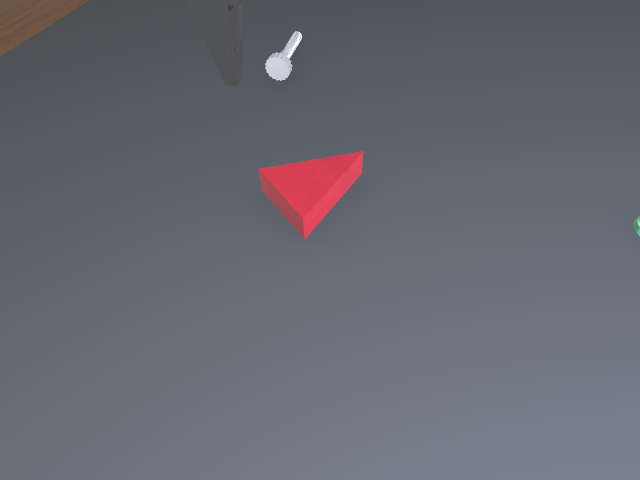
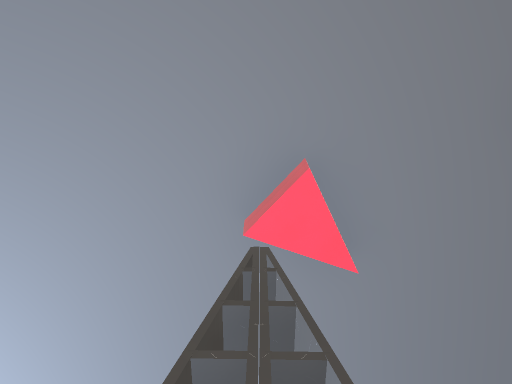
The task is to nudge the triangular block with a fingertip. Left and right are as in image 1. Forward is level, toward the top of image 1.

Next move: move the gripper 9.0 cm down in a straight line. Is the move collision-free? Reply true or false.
true
